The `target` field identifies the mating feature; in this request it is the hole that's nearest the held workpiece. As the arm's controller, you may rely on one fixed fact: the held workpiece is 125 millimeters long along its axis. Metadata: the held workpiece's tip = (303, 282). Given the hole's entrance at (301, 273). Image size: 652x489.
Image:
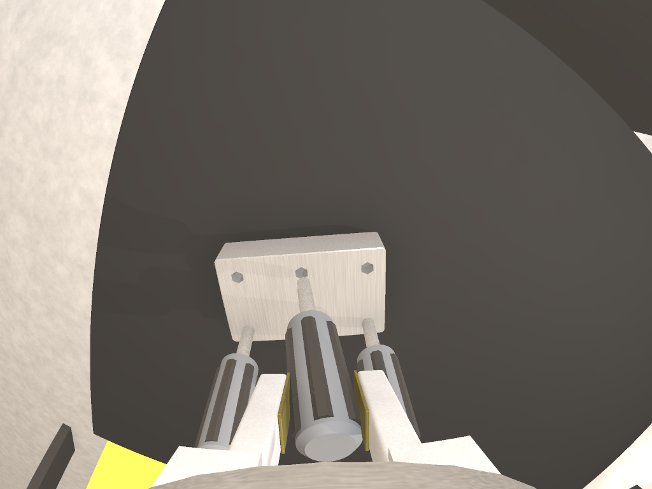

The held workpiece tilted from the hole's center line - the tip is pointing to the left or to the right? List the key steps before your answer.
Tip at (303, 282)
50 mm back along its center line: (310, 328)
If it were straight, that would be at (301, 329)
The difference has a component of 9.1 px to the right
At about 1.93 px/mm, that's 9.1 / 1.93 = 4.7 mm
Its back end leans asin(4.7 / 50) = 5° that way, so its tip points to the left
=> left
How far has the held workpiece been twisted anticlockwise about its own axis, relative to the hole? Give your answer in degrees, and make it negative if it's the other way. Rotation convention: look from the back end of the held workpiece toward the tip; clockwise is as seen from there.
-3
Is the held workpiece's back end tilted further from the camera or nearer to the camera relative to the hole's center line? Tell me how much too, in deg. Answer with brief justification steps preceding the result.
Tip at (303, 282)
50 mm back along its center line: (310, 328)
If it were straight, that would be at (301, 329)
The difference has a component of 0.9 px nearer to the camera
At about 1.53 px/mm, that's 0.9 / 1.53 = 0.6 mm
Its back end leans asin(0.6 / 50) = 1° that way, so its tip points further from the camera
=> 1° nearer
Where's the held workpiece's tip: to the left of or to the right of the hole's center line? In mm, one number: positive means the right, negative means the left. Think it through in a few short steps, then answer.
Tip at (303, 282), hole at (301, 273)
Gap along the axis ≈ 10.3 mm
Pushed straight in, it lands at (303, 274)
Its miss has a component of 2.3 px to the right
Scale that way ≈ 1.5 px/mm
Offset = 2.3 / 1.5 = 1.5 mm
=> 1.5
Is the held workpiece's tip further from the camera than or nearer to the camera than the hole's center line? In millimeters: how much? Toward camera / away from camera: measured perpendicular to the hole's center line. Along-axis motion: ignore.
1.2 mm further
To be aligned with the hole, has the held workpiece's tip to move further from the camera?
no
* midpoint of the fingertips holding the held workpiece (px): (322, 388)
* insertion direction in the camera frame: [-0.03, -0.39, 0.92]
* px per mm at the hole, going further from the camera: 1.3
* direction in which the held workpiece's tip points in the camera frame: [-0.13, -0.38, 0.91]
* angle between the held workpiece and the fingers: 24°
